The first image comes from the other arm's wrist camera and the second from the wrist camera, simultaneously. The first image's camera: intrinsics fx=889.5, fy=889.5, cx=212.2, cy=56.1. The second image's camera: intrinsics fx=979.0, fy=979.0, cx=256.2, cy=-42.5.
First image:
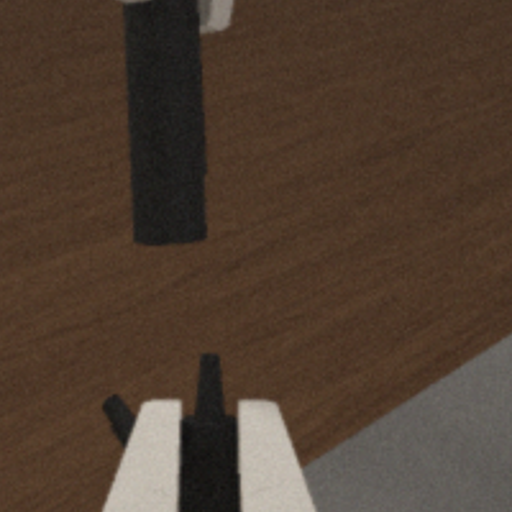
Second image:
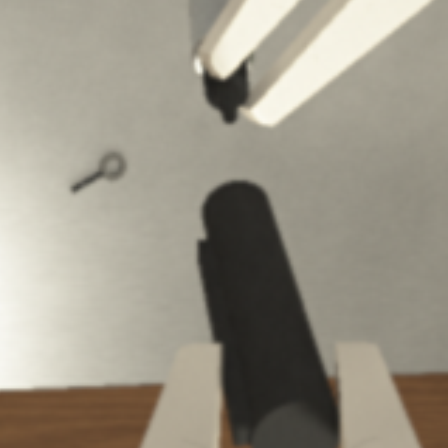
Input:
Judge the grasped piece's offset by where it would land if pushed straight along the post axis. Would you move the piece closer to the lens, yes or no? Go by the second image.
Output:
Yes

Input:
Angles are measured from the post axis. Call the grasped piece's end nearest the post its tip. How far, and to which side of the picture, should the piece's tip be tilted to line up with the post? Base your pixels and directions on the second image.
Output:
5° to the right

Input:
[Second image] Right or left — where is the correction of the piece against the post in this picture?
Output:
Right

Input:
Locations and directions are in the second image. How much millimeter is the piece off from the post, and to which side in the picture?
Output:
1.0 mm to the left

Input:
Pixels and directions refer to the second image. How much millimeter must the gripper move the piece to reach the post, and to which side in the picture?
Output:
1.0 mm to the right
